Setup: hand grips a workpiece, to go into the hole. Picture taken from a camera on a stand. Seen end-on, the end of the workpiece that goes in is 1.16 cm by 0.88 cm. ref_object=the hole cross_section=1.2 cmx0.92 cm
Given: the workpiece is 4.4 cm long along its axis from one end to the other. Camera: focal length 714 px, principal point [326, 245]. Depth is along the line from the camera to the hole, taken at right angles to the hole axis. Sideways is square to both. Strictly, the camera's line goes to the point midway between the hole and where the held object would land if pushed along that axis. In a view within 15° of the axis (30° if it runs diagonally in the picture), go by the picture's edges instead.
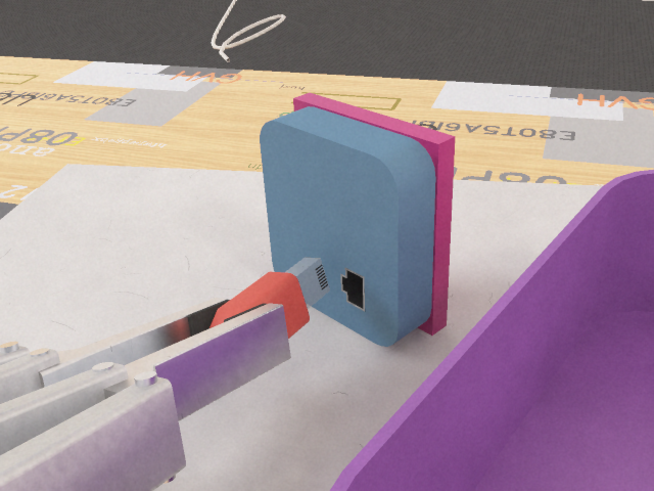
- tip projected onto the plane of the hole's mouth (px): [333, 264]
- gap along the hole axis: 7.1 mm
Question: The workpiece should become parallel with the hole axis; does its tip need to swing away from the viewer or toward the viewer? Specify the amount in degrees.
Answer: 8° toward
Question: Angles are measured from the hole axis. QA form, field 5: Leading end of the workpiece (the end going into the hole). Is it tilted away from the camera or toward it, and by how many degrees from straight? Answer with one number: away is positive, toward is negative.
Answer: 8°
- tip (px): [317, 273]
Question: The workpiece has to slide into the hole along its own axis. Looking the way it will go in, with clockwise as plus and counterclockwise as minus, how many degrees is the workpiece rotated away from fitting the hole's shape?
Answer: -16°
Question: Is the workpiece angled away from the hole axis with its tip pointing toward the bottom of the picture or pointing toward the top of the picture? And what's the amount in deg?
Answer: 7° up
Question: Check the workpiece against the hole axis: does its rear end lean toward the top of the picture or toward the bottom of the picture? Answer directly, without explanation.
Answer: down
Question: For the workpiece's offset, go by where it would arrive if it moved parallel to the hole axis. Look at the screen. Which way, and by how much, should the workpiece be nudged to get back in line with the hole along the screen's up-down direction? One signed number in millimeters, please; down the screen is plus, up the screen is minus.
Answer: +10.4 mm
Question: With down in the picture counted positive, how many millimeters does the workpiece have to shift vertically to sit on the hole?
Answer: 10.4 mm
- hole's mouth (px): [355, 289]
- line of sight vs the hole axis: 54°
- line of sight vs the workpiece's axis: 49°
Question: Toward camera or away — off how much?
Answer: 3.3 mm away from the camera.
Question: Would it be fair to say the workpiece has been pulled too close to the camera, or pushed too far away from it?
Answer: pushed
